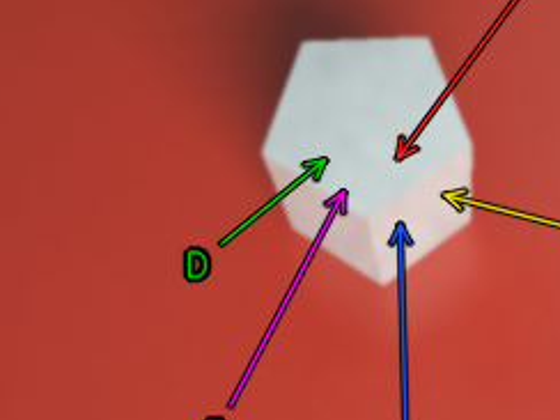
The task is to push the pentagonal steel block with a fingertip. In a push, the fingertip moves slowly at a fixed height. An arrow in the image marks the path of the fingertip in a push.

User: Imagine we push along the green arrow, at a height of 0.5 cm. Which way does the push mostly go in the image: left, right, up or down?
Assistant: right

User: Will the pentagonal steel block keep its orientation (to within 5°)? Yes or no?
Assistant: No
